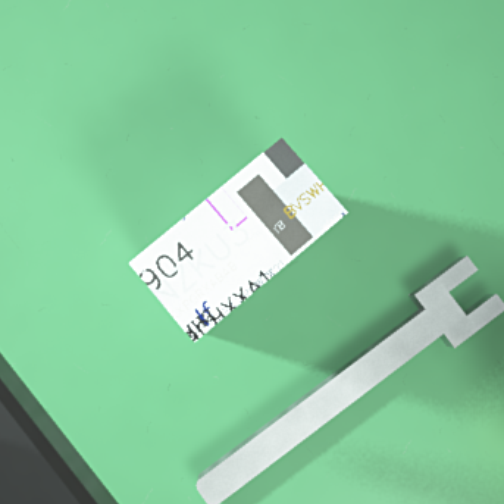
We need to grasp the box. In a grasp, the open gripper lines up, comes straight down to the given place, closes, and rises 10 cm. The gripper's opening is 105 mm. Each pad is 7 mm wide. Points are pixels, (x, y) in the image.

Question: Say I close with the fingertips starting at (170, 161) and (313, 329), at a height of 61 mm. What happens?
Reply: It's held firmly, and lifts cleanly.
